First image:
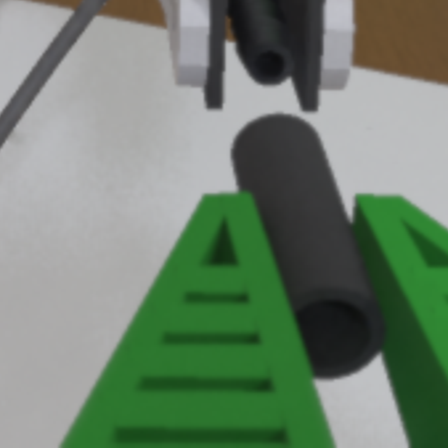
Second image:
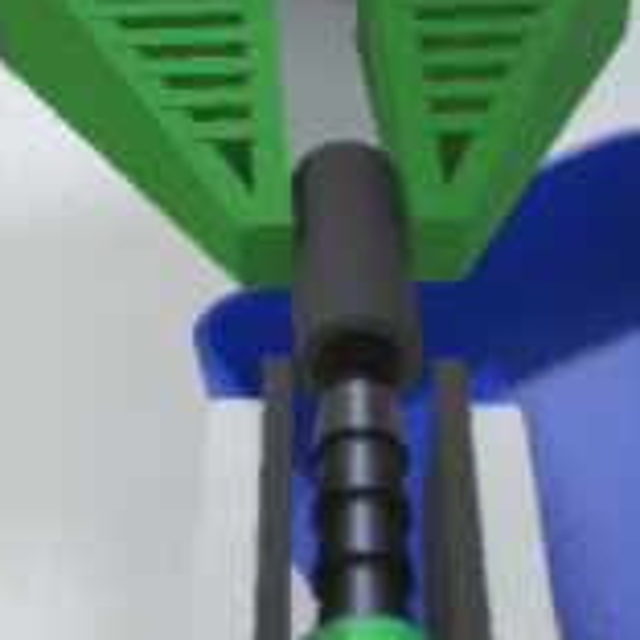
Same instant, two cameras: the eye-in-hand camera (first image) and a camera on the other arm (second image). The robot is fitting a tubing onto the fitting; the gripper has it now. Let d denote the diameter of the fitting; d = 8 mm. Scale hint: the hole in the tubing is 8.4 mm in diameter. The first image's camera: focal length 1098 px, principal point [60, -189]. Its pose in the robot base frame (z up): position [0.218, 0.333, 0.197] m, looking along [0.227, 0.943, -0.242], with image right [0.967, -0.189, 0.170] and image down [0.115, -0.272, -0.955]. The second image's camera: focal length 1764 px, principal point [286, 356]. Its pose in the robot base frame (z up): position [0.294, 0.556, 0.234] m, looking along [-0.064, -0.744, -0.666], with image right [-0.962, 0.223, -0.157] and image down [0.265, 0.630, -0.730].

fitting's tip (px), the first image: [269, 64]
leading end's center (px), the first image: [276, 151]
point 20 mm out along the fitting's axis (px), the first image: [294, 146]
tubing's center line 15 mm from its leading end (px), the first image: [299, 234]
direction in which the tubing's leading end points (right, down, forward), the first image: [0.02, -0.31, 0.95]
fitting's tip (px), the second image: [358, 407]
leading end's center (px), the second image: [359, 367]
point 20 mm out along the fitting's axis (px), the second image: [355, 253]
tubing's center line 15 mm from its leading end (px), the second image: [351, 268]
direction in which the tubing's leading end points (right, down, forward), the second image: [0.02, 0.62, -0.78]
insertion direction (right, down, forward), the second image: [-0.01, 0.67, -0.74]
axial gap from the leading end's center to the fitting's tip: 11.3 mm
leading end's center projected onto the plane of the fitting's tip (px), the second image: [361, 458]
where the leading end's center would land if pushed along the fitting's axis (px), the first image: [264, 105]
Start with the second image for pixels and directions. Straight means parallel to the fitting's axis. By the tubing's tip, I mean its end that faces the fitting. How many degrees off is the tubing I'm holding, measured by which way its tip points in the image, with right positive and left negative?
2°
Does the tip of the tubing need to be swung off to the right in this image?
No.
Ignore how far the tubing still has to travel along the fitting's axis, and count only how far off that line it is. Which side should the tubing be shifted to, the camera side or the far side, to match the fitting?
The camera side, 5.9 mm.
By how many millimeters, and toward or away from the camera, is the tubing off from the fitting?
5.9 mm away from the camera.
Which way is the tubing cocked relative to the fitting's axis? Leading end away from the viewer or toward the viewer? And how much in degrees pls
4° toward
